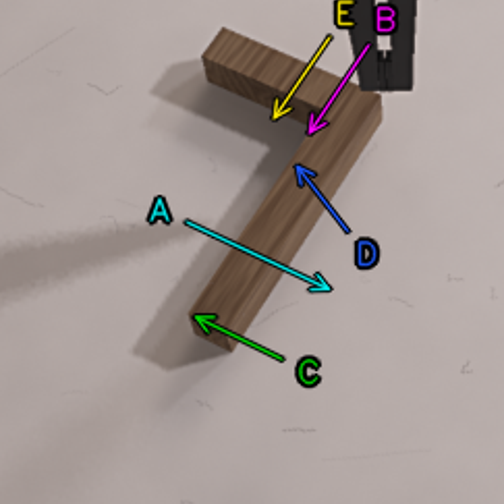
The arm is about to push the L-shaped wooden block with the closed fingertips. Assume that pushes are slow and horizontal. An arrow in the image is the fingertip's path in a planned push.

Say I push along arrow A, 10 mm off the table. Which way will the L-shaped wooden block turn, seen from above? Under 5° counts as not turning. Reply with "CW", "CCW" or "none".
CCW
